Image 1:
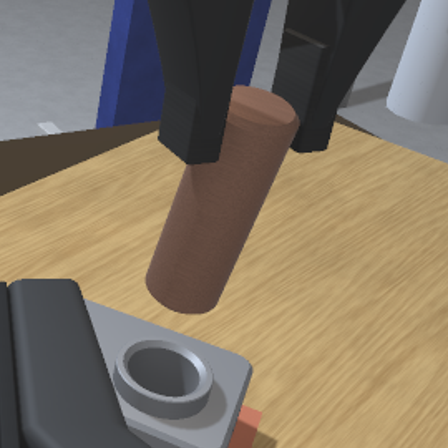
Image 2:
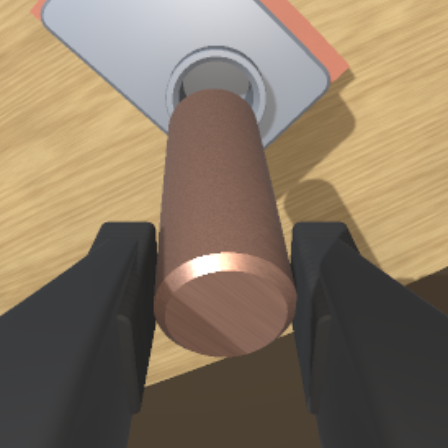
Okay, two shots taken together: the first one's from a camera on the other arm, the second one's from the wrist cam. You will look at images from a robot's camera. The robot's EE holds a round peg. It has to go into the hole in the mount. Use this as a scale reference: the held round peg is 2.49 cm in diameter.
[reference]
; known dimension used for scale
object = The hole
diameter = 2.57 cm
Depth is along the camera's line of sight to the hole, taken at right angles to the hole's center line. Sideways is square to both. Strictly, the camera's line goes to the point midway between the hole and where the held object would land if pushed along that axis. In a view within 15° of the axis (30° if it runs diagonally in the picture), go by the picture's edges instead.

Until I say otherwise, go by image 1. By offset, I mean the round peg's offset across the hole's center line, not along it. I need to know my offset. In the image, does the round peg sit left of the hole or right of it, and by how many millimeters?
Left of it, 1.1 mm
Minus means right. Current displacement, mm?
1.1 mm
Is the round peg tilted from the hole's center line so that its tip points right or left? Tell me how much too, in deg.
left, 6.4°
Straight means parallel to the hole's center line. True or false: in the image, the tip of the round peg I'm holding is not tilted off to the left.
False
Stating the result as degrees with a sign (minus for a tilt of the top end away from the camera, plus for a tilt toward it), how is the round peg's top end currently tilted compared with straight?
+5.4°
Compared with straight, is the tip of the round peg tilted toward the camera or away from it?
The tip is tilted 5.4° away from the camera.
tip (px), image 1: (179, 291)
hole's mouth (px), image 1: (164, 367)
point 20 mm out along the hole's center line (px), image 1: (175, 324)
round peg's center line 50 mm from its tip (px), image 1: (228, 173)
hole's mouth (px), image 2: (216, 99)
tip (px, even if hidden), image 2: (212, 127)
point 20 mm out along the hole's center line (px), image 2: (216, 115)
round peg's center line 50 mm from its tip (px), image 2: (220, 232)
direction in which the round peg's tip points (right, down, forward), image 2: [-0.05, -0.57, 0.82]
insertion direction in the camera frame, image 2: [-0.01, -0.45, 0.89]
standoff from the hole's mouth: 34.0 mm
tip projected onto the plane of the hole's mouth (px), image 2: (213, 97)
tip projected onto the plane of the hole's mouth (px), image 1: (161, 366)
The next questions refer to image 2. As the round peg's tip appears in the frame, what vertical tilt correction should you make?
Tip tilted down
